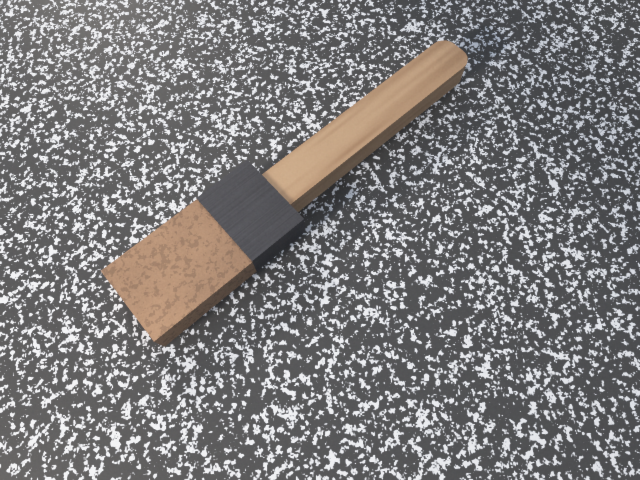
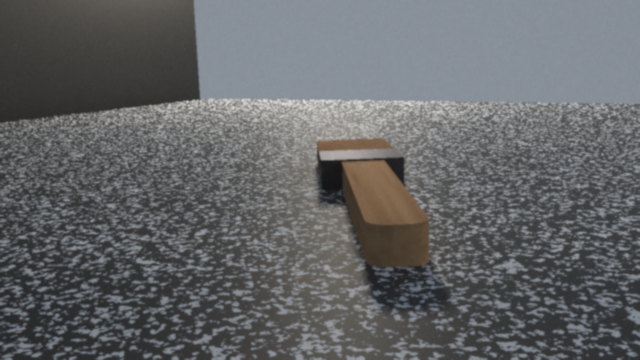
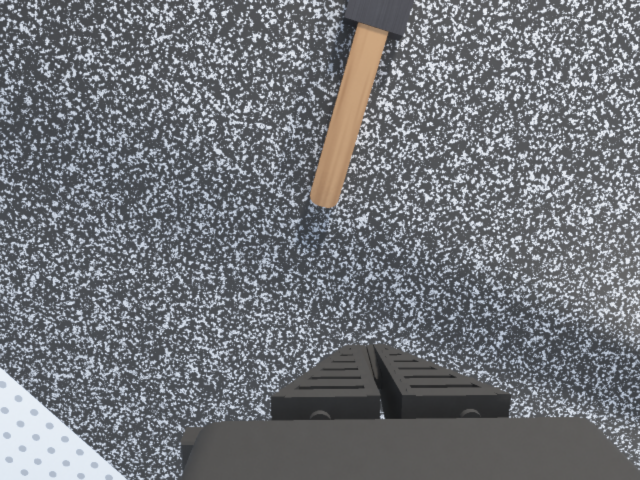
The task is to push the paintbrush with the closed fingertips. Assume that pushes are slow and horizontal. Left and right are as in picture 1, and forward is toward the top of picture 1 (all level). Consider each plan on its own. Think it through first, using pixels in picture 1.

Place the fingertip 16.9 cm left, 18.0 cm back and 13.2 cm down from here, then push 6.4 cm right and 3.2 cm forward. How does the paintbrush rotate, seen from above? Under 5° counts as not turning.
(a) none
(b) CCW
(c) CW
Center of mass: (285, 189)
Path: (43, 384) to (226, 296)
Looking along the push, its line passes 3.1 cm right of the center of mass.
Pushing on the right turns it counterclockwise.
Answer: b

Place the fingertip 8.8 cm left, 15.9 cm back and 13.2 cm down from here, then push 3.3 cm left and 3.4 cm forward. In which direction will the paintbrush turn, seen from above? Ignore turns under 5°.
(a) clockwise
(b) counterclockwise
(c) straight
Center of mass: (285, 189)
Path: (269, 326) to (191, 242)
Looking along the push, its line passes 4.3 cm left of the center of mass.
Pushing on the left turns it clockwise.
Answer: a

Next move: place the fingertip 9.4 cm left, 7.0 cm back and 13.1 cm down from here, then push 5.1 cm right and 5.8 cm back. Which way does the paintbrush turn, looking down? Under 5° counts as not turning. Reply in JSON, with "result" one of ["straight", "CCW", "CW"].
Center of mass: (285, 189)
Path: (262, 121) to (386, 245)
Looking along the push, its line passes 1.3 cm left of the center of mass.
Pushing on the left turns it clockwise.
Answer: {"result": "CW"}

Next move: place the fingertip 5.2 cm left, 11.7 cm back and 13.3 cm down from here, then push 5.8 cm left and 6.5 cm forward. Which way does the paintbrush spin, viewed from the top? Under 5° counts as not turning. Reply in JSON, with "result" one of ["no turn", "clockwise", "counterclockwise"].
Center of mass: (285, 189)
Path: (361, 223) to (230, 92)
Looking along the push, its line passes 1.3 cm right of the center of mass.
Pushing on the right turns it counterclockwise.
Answer: {"result": "counterclockwise"}

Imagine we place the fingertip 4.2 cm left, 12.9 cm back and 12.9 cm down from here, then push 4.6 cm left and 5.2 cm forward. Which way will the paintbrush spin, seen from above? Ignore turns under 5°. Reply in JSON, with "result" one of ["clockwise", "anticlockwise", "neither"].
Center of mass: (285, 189)
Path: (389, 246) to (276, 134)
Looking along the push, its line passes 1.3 cm right of the center of mass.
Pushing on the right turns it counterclockwise.
Answer: {"result": "anticlockwise"}
